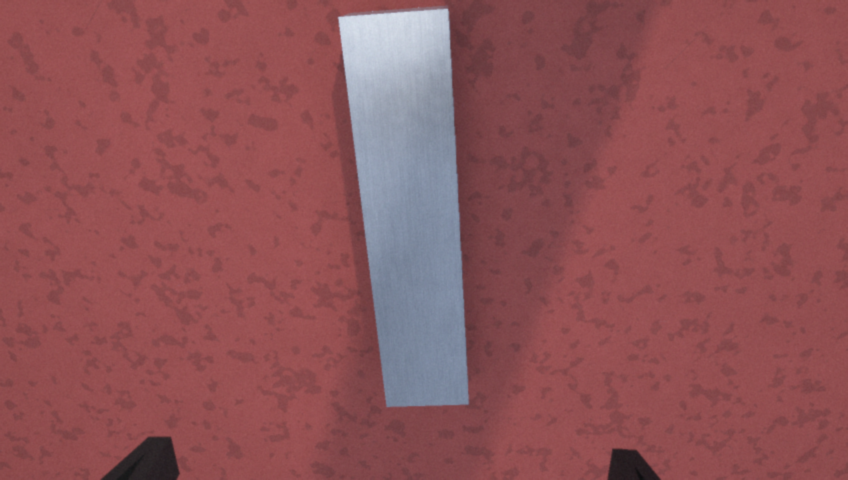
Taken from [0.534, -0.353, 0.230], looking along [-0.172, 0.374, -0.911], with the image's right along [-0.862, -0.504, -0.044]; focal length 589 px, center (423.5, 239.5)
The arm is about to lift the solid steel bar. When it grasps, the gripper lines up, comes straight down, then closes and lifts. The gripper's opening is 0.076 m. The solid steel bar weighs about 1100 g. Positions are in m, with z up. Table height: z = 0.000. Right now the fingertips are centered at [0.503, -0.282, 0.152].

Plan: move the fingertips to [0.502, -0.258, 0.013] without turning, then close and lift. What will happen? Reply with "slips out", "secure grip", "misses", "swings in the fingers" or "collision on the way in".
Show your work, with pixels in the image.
Open fingertips: [304, 242] and [491, 244]
Their height above the table: 0.013 m
Way in: clear.
The fingers overlap it by 0.011 m from their tips.
Width at the pads: 0.036 m
Once gripped, the pads press on it head-on.
Weight: about 1100 g
Center of mass: [414, 225], 0.008 m horizontally from the middle of where it's gripped
The pads can hold that.
Answer: secure grip
